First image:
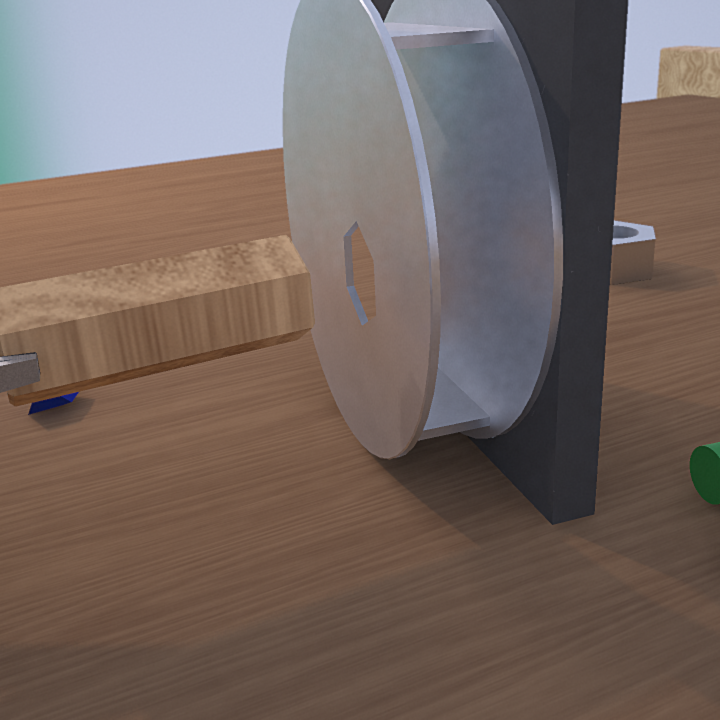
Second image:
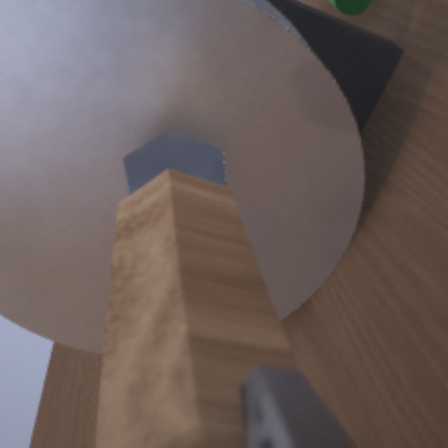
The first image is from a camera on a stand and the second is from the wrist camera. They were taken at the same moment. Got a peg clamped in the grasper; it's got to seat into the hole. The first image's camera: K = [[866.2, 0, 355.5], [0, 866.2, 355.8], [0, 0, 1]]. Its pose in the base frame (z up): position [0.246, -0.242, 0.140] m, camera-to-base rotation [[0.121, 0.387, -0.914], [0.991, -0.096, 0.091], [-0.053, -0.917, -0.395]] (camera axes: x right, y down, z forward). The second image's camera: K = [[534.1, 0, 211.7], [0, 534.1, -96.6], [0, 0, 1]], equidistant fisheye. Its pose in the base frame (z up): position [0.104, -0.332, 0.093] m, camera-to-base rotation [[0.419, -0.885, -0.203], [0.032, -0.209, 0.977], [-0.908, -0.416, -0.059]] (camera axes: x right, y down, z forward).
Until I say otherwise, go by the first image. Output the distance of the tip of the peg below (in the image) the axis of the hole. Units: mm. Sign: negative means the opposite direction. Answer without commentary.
+1
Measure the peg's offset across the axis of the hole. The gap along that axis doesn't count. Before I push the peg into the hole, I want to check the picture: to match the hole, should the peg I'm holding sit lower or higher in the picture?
higher
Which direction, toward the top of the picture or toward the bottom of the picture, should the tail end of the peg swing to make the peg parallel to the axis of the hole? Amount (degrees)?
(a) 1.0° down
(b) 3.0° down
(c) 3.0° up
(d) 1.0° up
c
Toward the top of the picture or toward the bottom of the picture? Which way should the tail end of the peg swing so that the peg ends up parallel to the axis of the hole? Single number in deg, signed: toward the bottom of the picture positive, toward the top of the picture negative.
-3.0
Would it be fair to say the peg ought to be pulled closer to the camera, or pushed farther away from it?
pulled
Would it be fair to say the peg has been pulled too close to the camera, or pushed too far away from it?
pushed
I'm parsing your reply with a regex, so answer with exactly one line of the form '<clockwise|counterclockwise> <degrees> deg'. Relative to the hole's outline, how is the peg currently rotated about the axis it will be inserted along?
counterclockwise 2.4 deg
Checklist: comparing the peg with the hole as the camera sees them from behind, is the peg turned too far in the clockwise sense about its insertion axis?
No
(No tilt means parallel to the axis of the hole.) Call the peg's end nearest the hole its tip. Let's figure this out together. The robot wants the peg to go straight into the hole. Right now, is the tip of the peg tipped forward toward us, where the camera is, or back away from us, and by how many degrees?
Back away from us, 7.3 degrees.
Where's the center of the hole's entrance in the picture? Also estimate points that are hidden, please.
(359, 274)
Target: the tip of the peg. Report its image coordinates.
(295, 287)
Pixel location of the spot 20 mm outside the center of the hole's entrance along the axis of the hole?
(293, 284)
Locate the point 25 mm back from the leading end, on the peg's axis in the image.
(212, 305)
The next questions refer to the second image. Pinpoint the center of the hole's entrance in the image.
(176, 178)
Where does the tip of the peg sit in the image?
(178, 221)
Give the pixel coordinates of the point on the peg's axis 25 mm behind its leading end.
(185, 275)
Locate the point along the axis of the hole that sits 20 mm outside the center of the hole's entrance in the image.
(175, 218)
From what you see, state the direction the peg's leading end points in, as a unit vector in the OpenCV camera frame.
[-0.11, 0.09, 0.99]
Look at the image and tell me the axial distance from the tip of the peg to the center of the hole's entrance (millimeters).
19
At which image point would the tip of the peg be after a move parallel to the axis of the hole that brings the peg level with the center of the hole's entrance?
(179, 182)
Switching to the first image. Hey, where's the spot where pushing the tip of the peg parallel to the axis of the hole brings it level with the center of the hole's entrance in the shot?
(358, 278)
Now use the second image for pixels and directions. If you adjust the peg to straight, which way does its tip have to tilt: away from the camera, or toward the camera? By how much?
Toward the camera, 7.1 degrees
